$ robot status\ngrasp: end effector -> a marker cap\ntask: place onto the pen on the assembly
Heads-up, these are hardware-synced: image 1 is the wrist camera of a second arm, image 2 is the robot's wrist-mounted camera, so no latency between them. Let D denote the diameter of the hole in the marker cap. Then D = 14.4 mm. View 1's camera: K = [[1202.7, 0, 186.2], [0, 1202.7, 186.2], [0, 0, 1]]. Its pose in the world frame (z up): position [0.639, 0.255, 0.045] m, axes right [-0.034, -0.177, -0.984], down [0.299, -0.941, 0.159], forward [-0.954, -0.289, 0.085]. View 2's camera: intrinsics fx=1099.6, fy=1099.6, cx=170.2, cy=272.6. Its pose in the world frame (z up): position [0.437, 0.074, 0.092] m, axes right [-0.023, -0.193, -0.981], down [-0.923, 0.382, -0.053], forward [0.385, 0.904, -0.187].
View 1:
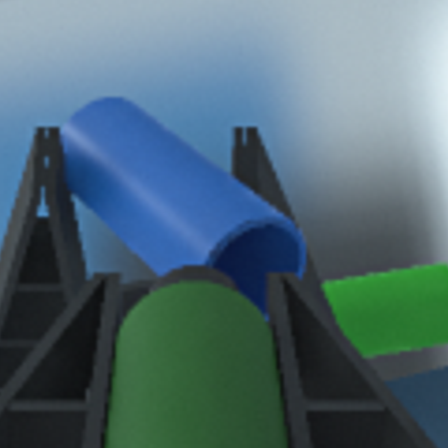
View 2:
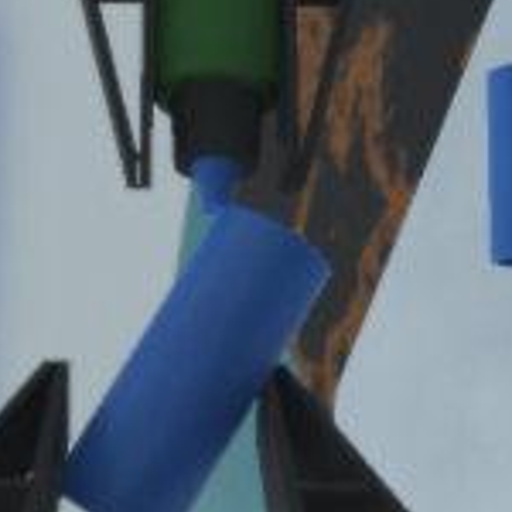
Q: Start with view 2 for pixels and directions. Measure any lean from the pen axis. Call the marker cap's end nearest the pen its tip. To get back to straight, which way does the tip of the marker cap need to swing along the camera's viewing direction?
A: Away from the camera

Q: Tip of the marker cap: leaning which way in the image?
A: Right

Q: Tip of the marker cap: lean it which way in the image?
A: Left

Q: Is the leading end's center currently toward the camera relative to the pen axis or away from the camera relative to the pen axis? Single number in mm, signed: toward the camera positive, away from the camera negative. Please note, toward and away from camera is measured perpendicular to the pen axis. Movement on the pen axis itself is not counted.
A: 0.3
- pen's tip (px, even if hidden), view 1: x=194, y=284
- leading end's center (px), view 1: x=254, y=275
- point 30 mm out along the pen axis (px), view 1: x=192, y=191
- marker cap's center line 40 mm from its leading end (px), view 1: x=109, y=152
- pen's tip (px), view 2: x=216, y=210
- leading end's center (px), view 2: x=275, y=239
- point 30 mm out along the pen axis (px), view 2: x=216, y=437
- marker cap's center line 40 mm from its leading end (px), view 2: x=113, y=508
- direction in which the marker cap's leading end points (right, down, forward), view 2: [0.52, -0.84, 0.18]
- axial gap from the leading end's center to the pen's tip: 4.3 mm
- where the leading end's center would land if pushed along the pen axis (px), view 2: x=275, y=209
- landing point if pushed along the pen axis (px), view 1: x=255, y=291
